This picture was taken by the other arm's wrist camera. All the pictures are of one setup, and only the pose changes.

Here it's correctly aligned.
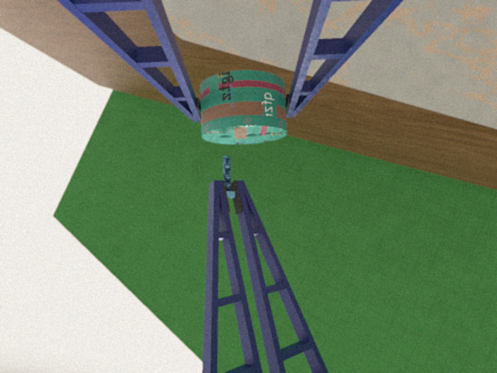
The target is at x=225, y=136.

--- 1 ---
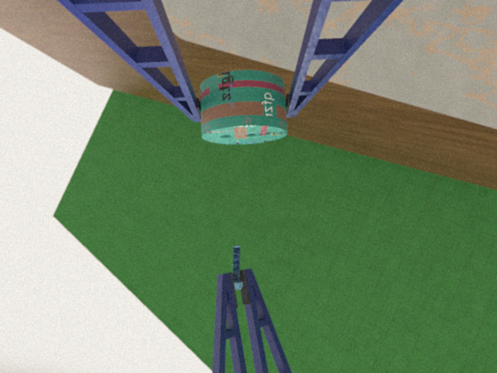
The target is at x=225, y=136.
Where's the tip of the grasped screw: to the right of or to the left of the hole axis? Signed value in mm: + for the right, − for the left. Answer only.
3

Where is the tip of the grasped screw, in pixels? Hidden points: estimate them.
x=236, y=245

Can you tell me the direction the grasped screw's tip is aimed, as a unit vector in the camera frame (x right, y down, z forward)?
[0.02, -1.00, 0.06]

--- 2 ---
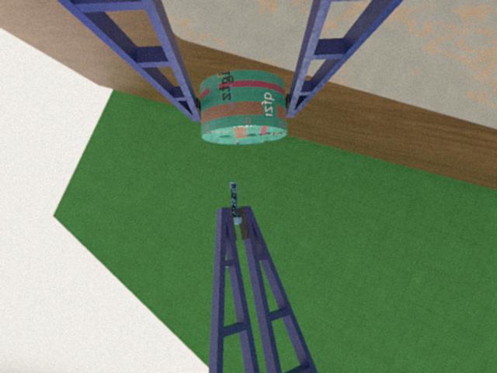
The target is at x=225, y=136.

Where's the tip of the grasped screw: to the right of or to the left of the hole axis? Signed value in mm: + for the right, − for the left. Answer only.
3

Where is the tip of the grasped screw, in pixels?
x=233, y=182

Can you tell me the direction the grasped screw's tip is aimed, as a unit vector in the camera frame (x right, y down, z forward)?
[-0.05, -1.00, 0.05]

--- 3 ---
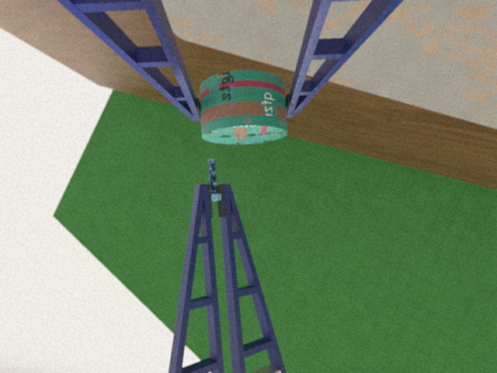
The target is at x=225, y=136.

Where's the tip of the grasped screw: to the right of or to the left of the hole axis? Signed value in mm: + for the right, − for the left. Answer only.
-8

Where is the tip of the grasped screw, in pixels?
x=211, y=159

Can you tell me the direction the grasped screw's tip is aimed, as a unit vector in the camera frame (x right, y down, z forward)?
[-0.09, -0.99, 0.05]

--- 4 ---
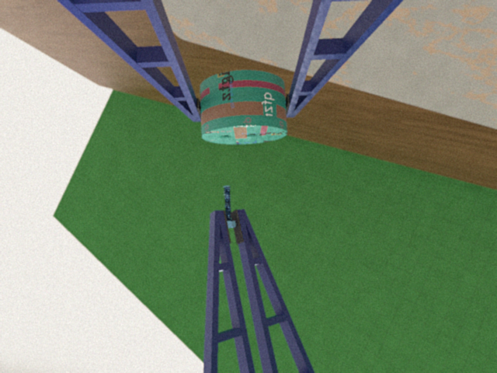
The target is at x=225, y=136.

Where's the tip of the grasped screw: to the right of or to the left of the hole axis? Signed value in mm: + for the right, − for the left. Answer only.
0

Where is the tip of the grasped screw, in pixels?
x=227, y=186

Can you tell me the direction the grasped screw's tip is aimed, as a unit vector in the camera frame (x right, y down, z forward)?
[-0.05, -1.00, 0.05]

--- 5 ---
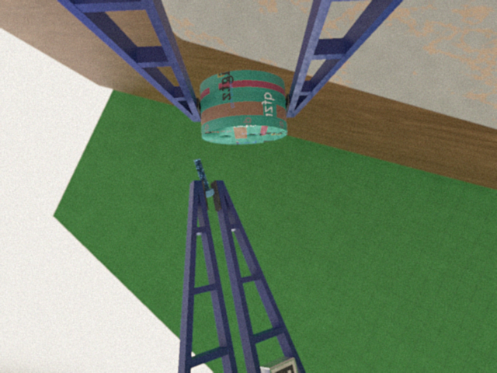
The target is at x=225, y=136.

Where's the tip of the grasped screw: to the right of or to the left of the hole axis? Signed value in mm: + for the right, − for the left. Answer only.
-16

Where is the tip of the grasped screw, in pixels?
x=197, y=159

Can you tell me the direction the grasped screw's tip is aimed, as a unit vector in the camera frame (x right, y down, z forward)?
[-0.26, -0.93, -0.25]

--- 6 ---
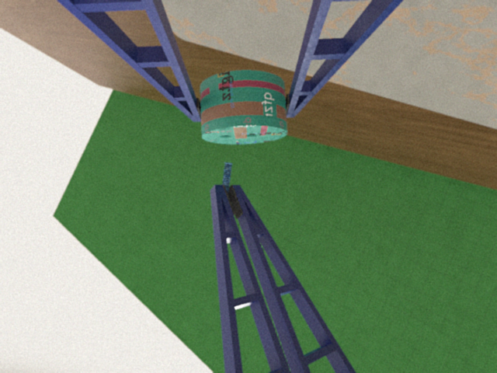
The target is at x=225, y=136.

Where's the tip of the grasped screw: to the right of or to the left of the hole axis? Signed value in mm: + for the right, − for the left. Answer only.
1

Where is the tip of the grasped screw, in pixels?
x=228, y=162

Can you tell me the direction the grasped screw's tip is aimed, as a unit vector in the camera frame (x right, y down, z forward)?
[0.14, -0.97, -0.21]
